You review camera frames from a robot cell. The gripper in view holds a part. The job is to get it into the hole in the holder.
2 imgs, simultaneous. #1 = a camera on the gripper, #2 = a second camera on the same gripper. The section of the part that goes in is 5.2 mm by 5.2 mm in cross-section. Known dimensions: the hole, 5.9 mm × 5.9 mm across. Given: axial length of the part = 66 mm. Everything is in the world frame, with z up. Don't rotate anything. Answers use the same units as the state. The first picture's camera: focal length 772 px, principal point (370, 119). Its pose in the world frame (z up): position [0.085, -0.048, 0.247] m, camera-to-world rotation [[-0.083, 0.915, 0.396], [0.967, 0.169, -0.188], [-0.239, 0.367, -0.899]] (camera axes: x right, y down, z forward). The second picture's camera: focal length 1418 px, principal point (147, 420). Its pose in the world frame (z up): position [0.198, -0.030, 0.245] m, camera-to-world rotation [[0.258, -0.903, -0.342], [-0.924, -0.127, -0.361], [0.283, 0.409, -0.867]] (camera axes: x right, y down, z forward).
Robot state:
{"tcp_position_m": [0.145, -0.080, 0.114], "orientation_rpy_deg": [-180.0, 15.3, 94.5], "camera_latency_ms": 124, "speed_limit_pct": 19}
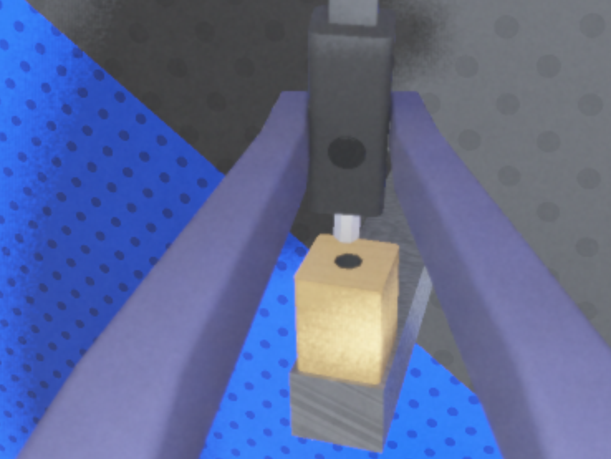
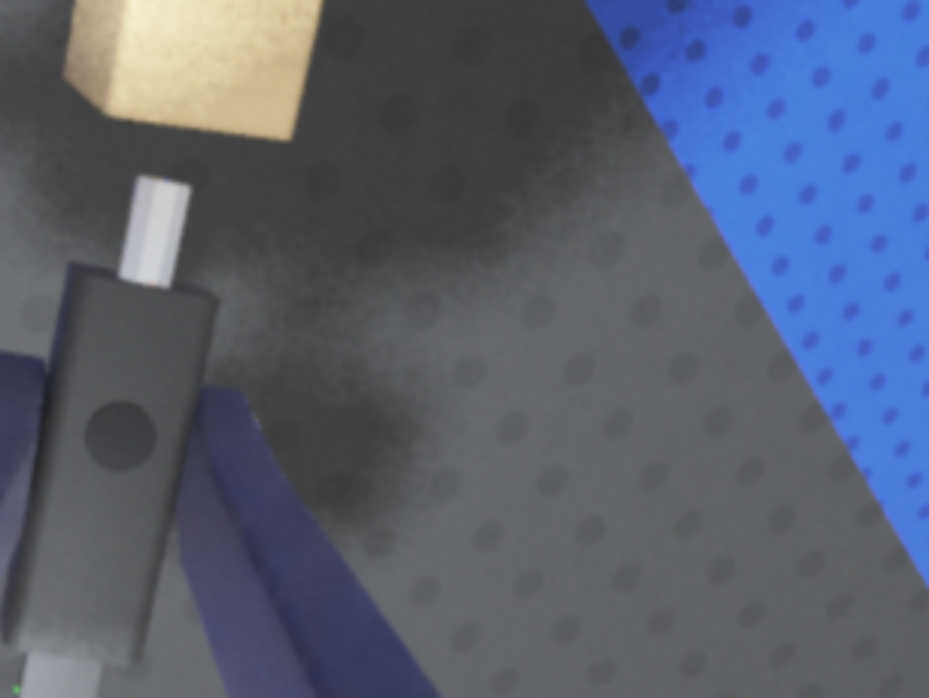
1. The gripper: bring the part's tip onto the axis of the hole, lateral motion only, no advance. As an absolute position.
[0.145, -0.080, 0.113]
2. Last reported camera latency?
124 ms
